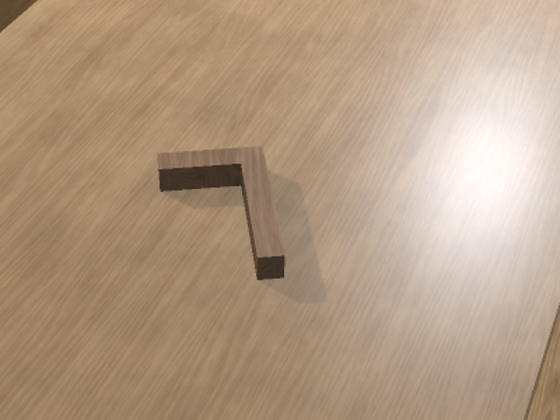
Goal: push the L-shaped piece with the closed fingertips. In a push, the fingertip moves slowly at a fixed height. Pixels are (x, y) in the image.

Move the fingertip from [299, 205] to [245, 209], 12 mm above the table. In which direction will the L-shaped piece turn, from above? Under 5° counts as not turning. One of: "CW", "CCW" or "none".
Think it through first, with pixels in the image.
In the image, it goes mostly left.
The center of mass is at [238, 195].
The push's line passes below the center of mass.
Pushing left, below the center of mass, turns it clockwise.
Answer: CW
